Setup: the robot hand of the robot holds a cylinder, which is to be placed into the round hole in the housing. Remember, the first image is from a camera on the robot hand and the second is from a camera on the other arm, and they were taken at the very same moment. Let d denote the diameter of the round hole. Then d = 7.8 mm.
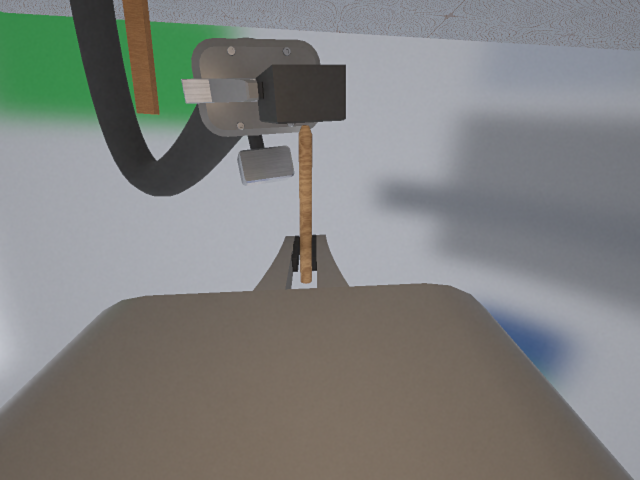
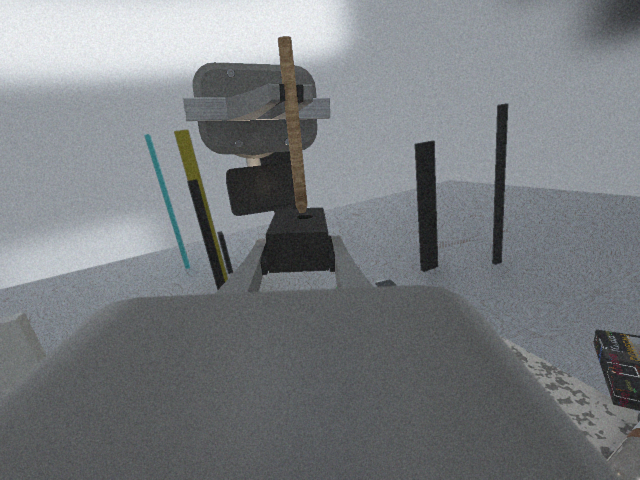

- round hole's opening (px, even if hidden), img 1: [305, 120]
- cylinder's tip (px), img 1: [305, 125]
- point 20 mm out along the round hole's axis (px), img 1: [308, 168]
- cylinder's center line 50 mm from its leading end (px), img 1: [305, 237]
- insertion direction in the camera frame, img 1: [-0.04, -0.92, -0.39]
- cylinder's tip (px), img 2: [302, 212]
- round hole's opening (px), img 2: [304, 216]
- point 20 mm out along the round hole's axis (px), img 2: [302, 175]
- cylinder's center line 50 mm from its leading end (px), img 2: [291, 101]
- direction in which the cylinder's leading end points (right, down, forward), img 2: [0.08, 0.94, 0.34]
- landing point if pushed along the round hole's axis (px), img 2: [302, 215]
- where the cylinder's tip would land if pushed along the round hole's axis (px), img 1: [305, 121]

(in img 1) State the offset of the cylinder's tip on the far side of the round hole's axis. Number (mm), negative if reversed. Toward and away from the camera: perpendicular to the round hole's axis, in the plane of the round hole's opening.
-3.4

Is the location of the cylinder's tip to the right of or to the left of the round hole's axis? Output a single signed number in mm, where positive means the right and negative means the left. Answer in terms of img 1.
-0.2

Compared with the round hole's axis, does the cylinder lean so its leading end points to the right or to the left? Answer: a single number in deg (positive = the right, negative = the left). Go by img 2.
3
